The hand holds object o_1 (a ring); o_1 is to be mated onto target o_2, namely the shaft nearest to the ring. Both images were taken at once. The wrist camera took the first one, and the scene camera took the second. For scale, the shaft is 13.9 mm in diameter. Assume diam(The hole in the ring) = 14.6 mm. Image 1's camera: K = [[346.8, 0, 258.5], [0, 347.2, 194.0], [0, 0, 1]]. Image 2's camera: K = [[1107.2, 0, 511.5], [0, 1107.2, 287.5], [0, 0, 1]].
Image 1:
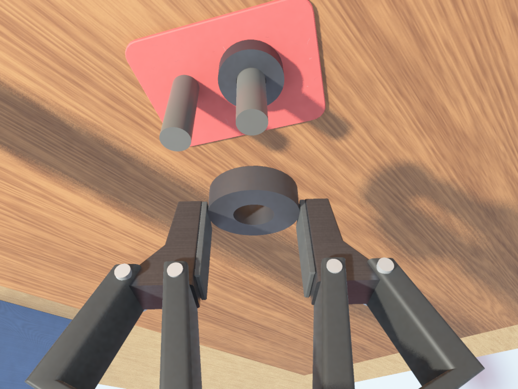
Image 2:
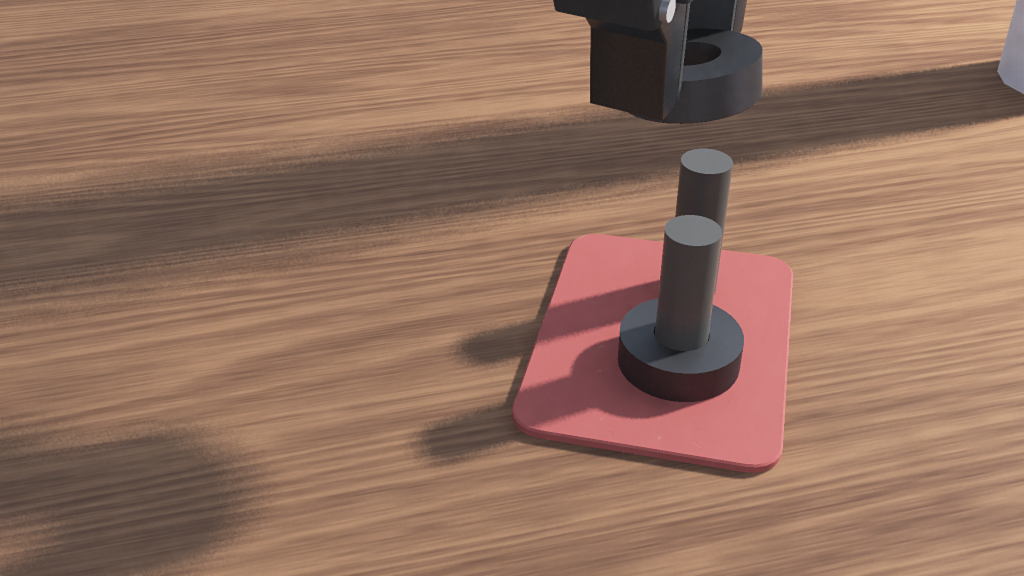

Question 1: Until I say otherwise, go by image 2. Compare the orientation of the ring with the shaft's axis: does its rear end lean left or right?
Left
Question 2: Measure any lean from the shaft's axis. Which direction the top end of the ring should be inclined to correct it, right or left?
It should be inclined to the right.
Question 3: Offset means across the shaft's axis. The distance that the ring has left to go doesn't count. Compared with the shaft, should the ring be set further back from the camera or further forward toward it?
Further forward
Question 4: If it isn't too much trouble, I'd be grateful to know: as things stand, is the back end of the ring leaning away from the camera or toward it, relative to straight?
Away
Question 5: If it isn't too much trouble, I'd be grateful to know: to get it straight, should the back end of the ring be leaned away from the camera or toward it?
Toward
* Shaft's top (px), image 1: (252, 122)
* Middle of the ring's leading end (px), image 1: (253, 192)
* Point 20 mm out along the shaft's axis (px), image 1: (252, 154)
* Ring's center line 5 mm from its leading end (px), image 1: (253, 203)
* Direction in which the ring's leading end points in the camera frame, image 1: [-0.01, -0.84, 0.54]
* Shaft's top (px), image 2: (693, 230)
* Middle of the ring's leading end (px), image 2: (689, 94)
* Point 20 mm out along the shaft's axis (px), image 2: (701, 158)
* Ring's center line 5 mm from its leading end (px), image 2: (689, 74)
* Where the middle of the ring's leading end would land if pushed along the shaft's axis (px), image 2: (676, 225)
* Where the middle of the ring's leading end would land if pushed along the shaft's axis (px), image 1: (252, 130)
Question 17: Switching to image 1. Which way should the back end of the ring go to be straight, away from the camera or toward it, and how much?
Toward the camera, 8 degrees.
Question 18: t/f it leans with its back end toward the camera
false
